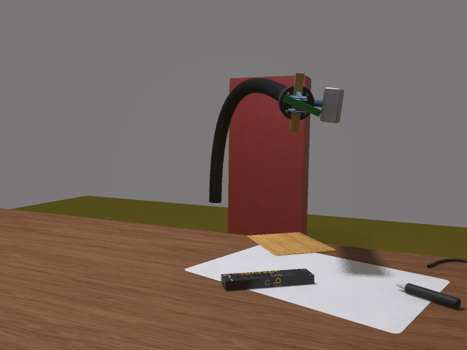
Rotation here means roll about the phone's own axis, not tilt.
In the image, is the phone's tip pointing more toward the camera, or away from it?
toward
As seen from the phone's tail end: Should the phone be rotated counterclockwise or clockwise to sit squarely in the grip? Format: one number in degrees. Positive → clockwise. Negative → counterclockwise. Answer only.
19.2
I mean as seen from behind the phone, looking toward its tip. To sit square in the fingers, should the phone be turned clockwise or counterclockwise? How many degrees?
clockwise, 19.2°
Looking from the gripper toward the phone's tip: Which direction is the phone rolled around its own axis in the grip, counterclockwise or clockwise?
counterclockwise
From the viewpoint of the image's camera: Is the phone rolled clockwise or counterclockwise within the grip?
clockwise
